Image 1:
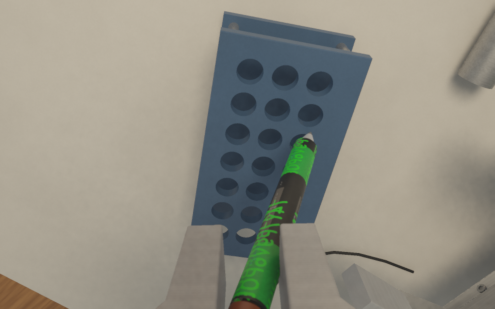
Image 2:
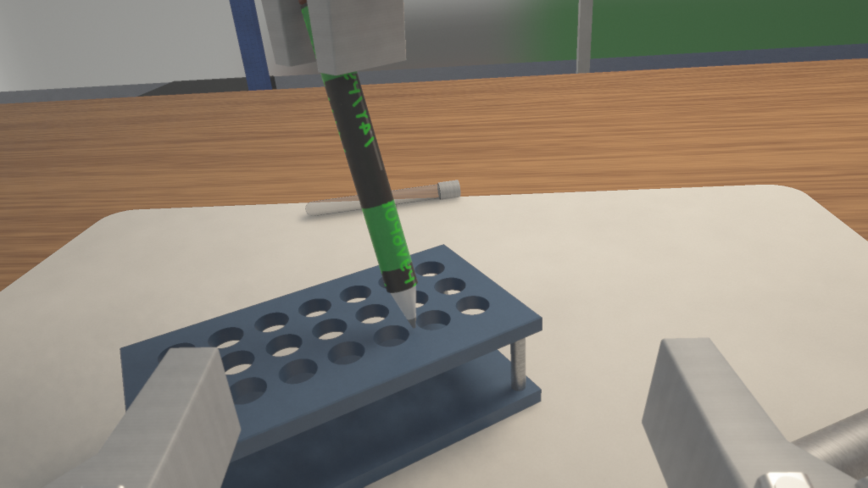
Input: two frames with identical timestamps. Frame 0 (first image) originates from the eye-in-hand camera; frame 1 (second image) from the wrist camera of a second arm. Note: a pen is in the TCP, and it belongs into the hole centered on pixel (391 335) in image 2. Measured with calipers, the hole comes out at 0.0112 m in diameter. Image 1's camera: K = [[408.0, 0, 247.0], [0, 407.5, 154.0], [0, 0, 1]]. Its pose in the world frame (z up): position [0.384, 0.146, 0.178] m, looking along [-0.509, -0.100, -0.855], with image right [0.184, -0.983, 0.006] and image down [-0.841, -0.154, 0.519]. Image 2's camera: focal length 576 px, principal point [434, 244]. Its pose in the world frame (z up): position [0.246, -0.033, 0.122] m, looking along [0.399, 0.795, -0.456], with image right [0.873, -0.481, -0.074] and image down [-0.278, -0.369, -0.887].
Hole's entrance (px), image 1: [301, 144]
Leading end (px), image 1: [310, 132]
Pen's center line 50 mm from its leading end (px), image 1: [287, 199]
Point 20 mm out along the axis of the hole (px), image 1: [307, 168]
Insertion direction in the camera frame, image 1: [-0.01, -0.52, 0.85]
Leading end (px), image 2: [414, 327]
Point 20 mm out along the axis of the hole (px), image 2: [383, 280]
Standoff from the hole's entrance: 0.1 cm
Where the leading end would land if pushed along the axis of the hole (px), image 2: [414, 330]
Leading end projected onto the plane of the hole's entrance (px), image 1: [310, 131]

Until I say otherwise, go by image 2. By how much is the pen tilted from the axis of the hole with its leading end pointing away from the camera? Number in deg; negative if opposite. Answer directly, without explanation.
-14.2

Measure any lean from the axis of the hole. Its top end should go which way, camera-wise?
Toward the camera.

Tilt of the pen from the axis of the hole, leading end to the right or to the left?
Right

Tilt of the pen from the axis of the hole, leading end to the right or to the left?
Right

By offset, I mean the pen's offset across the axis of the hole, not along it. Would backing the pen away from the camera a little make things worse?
Yes

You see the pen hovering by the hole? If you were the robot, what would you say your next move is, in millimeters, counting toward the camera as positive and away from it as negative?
+1 mm

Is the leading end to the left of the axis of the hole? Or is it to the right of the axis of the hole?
Right
